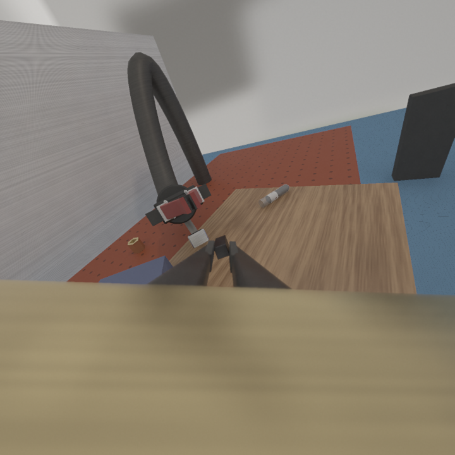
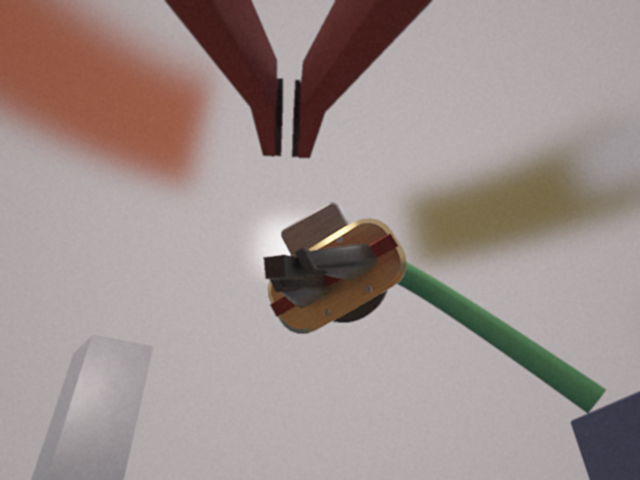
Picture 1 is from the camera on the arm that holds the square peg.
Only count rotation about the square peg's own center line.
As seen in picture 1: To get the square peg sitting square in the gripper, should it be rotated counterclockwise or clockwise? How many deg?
clockwise, 23°
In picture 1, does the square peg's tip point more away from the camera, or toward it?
away
